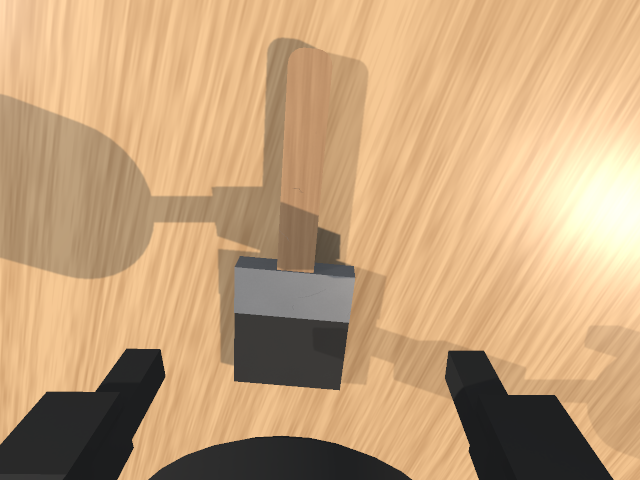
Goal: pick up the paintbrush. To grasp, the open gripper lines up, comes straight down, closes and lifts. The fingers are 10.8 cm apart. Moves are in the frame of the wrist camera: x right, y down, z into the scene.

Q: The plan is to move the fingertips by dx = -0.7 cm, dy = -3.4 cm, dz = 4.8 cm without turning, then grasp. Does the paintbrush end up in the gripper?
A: Yes.

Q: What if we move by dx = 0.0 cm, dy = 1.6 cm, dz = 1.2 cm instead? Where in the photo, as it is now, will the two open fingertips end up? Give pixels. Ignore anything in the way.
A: (175, 390) and (436, 392)

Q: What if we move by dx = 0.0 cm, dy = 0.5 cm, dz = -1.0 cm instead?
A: (155, 381) and (453, 383)

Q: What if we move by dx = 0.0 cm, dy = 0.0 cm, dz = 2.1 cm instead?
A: (182, 345) and (430, 347)

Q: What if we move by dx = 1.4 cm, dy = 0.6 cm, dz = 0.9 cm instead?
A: (208, 369) and (474, 370)

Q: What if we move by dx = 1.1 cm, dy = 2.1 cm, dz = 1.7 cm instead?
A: (204, 398) and (458, 400)

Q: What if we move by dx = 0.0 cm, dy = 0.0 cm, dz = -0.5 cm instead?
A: (159, 363) and (449, 365)

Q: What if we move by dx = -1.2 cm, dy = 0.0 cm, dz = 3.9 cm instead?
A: (170, 336) and (394, 337)
